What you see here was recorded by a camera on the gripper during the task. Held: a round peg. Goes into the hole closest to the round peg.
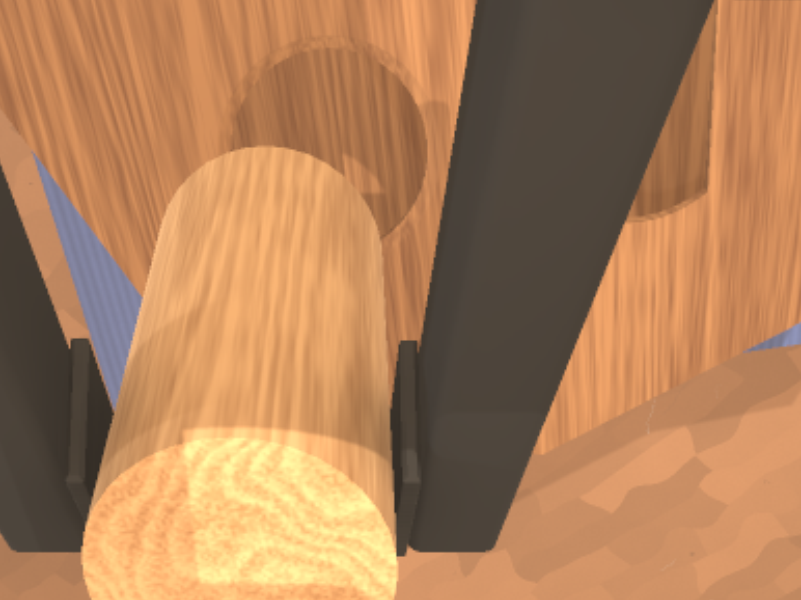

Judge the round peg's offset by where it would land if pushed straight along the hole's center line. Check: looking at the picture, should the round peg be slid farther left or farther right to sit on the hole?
Farther right
